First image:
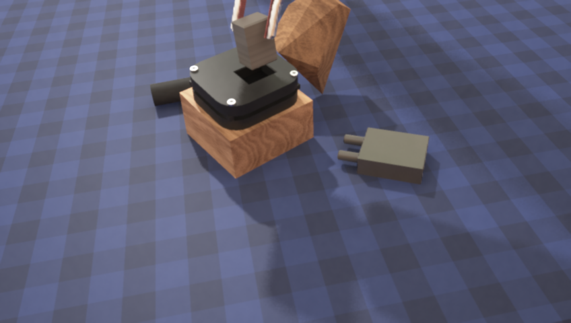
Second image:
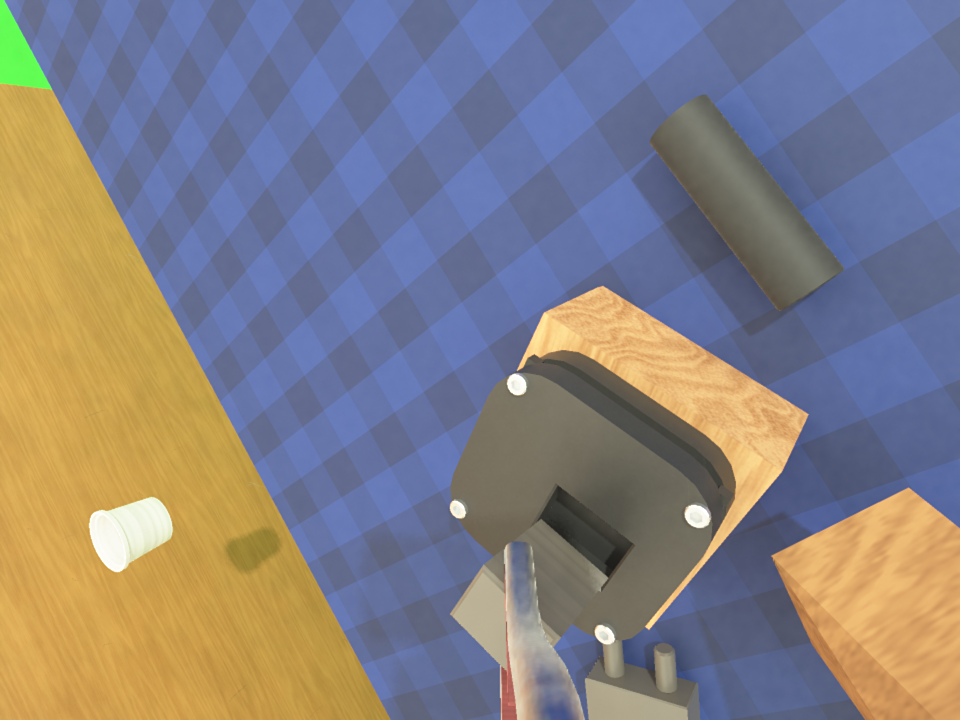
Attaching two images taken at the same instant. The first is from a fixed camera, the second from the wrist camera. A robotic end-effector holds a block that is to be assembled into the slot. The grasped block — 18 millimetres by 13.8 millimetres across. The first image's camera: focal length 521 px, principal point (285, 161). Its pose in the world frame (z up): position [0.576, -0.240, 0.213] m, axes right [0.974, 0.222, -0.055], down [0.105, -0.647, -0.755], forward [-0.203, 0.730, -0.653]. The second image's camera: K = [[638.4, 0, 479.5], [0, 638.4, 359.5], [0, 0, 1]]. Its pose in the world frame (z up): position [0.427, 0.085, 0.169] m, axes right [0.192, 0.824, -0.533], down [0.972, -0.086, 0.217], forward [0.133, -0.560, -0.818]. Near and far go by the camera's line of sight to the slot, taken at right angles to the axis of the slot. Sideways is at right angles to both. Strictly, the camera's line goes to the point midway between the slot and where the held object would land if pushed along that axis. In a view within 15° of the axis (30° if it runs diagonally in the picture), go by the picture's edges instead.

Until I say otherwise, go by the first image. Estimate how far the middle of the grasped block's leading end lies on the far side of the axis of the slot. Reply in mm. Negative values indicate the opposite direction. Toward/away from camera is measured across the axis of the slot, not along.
-2

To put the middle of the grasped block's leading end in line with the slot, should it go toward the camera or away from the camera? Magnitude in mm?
away, 2 mm

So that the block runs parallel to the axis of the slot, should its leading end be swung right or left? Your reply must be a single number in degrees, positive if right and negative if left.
-7

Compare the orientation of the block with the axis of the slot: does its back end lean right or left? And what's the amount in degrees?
left, 7 degrees

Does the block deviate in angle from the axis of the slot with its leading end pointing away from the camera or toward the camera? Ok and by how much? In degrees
toward, 9 degrees

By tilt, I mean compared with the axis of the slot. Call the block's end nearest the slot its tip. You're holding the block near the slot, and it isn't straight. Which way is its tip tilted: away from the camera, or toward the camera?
toward

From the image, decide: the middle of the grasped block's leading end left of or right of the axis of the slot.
right

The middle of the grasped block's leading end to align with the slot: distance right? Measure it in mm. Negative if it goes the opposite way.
-2

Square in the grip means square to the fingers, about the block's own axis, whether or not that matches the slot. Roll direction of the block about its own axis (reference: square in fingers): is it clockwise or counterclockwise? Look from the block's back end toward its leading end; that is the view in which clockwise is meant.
clockwise

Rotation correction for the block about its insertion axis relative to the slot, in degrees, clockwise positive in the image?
-2

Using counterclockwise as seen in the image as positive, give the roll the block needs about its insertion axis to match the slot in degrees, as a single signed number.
2
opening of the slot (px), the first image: (255, 71)
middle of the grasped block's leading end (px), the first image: (258, 62)
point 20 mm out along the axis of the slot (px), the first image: (253, 42)
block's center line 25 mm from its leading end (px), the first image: (251, 21)
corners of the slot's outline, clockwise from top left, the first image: (234, 71), (261, 60), (276, 71), (249, 83)
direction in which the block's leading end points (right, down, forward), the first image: [0.14, 0.80, 0.58]
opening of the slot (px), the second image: (578, 538)
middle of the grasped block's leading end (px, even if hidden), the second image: (558, 568)
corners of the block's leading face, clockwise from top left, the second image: (543, 522), (604, 576), (574, 614), (516, 561)
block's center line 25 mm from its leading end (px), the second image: (504, 623)
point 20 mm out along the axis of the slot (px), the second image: (533, 588)
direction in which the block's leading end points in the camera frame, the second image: [0.50, -0.12, 0.86]
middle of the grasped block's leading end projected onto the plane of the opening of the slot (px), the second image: (575, 549)
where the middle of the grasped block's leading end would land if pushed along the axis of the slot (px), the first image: (259, 73)

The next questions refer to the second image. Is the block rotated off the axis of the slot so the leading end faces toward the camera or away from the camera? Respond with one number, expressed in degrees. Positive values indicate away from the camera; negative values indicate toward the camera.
+11

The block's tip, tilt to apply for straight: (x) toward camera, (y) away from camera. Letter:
x
